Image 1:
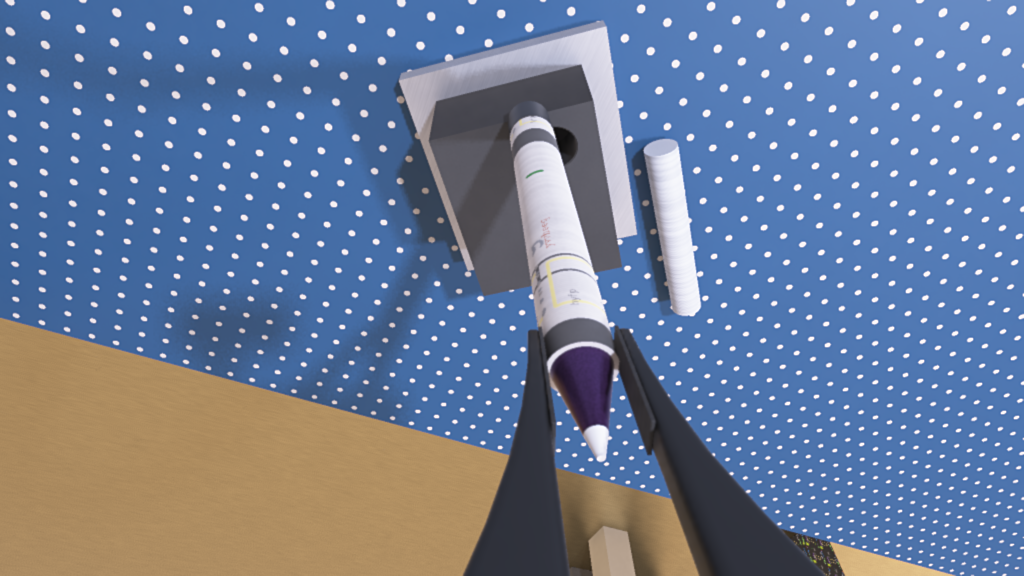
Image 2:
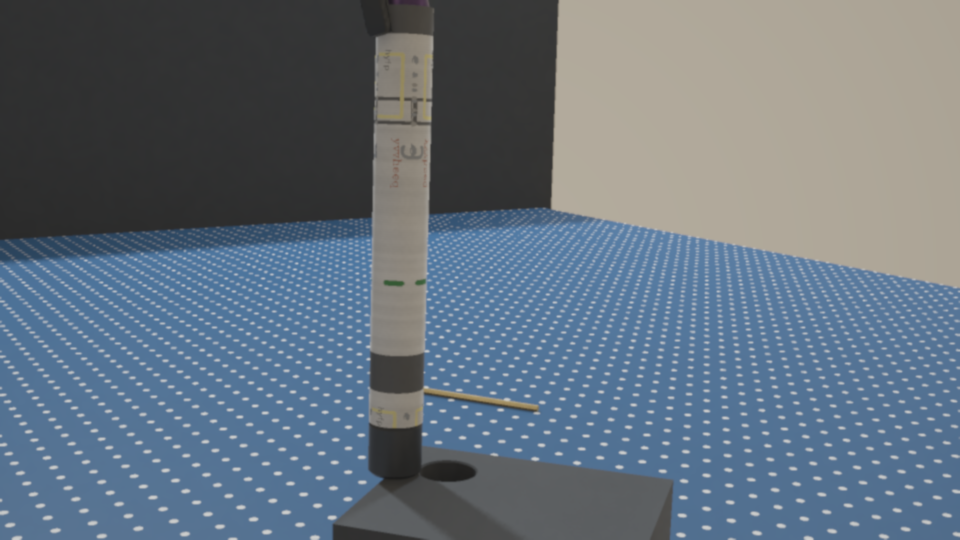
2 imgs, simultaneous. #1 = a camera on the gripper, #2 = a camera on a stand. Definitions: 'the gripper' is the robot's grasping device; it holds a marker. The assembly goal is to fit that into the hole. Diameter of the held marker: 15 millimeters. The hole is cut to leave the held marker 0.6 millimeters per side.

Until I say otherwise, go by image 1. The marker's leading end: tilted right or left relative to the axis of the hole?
Left

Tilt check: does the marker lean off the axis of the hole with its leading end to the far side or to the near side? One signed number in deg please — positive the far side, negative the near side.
0

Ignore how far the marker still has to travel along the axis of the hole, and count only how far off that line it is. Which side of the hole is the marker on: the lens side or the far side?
the lens side

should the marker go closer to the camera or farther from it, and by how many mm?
farther from the camera, 13 mm

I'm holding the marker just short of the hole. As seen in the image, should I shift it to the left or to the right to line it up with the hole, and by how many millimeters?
To the right, 8 mm

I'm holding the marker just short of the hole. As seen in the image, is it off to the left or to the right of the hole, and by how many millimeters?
To the left, 8 mm
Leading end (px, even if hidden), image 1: (528, 120)
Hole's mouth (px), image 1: (555, 148)
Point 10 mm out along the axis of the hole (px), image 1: (557, 160)
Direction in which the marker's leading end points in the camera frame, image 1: [-0.06, -0.60, 0.79]
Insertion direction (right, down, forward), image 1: [-0.02, -0.62, 0.79]
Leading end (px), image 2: (394, 471)
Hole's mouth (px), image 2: (447, 470)
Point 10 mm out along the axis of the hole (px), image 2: (448, 436)
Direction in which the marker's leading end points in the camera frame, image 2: [-0.03, 0.99, 0.14]
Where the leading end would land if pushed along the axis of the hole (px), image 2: (394, 473)
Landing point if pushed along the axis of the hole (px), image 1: (528, 119)

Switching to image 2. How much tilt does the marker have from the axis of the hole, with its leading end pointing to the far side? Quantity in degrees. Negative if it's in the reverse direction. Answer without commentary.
-2

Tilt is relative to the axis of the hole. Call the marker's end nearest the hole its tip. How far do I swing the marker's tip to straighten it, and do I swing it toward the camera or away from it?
2°, away from the camera
